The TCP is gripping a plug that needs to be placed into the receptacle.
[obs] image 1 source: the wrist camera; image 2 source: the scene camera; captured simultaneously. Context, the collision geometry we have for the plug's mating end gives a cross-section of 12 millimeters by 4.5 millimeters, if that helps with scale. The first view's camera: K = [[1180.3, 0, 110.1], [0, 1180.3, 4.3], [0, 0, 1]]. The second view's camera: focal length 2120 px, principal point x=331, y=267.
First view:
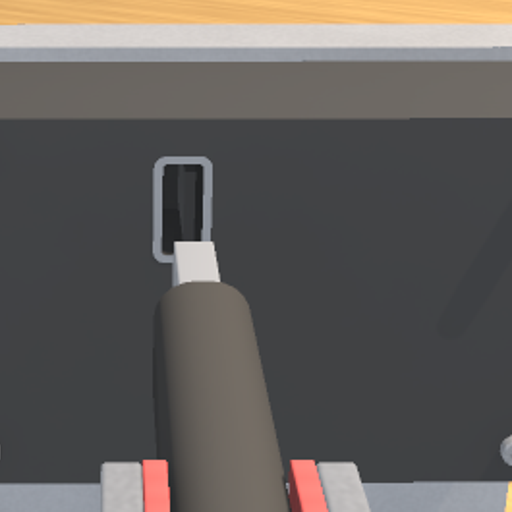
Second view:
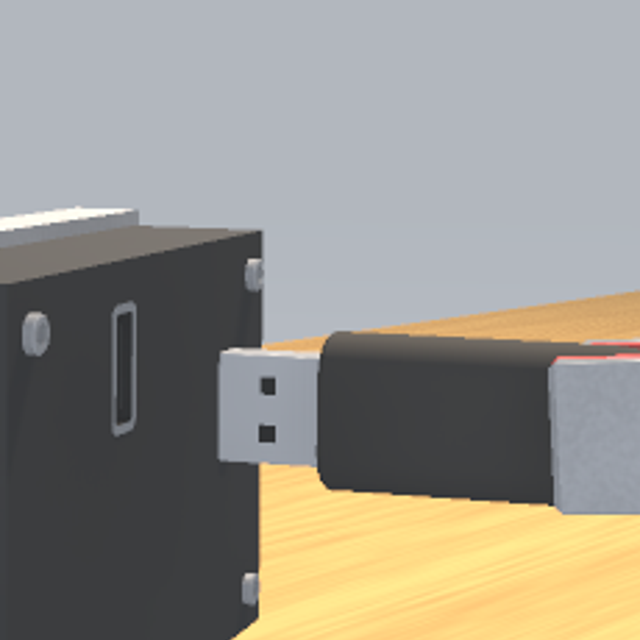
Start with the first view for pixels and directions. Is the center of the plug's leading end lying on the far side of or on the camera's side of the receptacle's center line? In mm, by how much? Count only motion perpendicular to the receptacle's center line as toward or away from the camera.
Far side, 3.4 mm
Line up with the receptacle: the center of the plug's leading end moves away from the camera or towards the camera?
Towards
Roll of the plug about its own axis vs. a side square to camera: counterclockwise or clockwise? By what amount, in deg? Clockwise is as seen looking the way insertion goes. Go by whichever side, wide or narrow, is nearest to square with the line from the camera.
Clockwise, 7.8°
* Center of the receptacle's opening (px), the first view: x=182, y=210
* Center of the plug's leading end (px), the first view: x=192, y=287
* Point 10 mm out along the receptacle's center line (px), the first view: x=188, y=252
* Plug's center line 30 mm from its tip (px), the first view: x=216, y=469
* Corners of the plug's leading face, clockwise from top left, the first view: x=173, y=240, x=213, y=240, x=210, y=332, x=171, y=332
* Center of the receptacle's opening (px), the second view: x=124, y=368
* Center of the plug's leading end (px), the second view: x=224, y=403
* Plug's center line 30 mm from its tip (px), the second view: x=491, y=419
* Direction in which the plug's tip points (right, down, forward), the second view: [-0.96, -0.04, 0.27]
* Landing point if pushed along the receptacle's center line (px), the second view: x=125, y=398
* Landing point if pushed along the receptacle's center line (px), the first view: x=185, y=235
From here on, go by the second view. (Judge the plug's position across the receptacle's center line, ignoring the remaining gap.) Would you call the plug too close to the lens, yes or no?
No
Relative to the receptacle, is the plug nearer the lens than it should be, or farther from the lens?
Farther
